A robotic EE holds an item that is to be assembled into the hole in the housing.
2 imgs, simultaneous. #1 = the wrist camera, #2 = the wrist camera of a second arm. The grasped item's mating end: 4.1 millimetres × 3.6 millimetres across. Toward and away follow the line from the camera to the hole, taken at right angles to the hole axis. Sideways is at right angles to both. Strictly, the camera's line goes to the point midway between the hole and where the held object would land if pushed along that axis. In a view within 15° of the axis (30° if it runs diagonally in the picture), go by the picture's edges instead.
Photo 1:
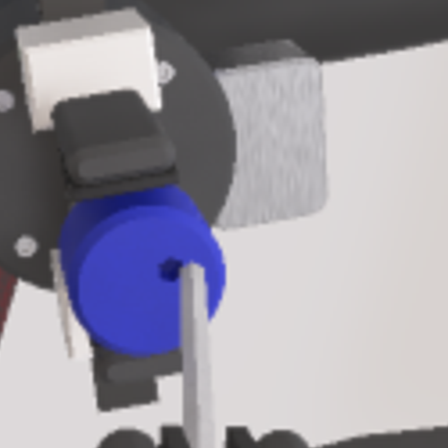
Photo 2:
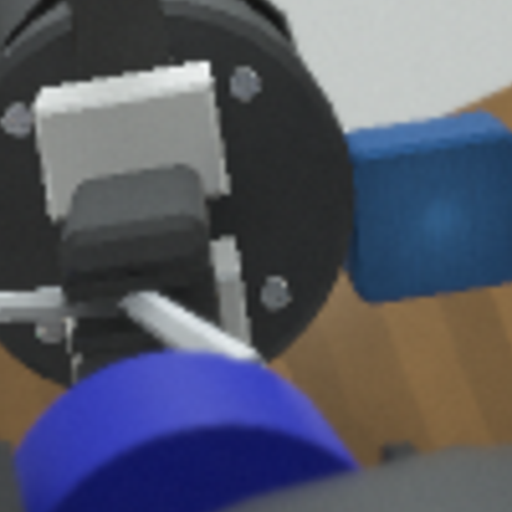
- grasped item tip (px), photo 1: [192, 274]
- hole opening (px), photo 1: [171, 270]
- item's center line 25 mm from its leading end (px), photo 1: [195, 344]
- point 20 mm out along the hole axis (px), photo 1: [191, 314]
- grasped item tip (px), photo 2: [247, 374]
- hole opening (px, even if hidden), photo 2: [201, 462]
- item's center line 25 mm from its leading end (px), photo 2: [200, 343]
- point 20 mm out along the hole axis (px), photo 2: [165, 388]
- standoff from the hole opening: 23 mm
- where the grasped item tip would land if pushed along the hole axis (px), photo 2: [301, 457]
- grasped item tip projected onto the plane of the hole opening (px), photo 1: [167, 225]
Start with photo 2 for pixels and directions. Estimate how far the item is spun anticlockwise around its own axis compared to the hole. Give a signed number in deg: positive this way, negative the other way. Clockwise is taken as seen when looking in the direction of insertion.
-4
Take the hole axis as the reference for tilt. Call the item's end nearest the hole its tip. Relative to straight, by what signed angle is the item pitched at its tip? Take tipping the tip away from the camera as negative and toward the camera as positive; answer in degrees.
+8°
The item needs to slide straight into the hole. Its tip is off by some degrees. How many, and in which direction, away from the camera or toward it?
8 degrees, toward the camera.
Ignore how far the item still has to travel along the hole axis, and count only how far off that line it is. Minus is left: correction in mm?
-7 mm
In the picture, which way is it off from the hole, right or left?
right
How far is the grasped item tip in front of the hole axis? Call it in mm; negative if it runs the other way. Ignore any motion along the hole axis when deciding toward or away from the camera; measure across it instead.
-4
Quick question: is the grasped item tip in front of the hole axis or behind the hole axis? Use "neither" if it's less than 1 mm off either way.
behind
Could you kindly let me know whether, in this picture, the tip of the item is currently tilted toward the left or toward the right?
The tip is tilted toward the right.
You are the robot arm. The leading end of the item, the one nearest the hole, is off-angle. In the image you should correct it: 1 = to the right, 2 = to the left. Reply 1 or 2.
2
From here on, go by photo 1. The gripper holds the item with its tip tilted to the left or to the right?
The tip is tilted to the right.
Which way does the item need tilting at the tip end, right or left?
Left
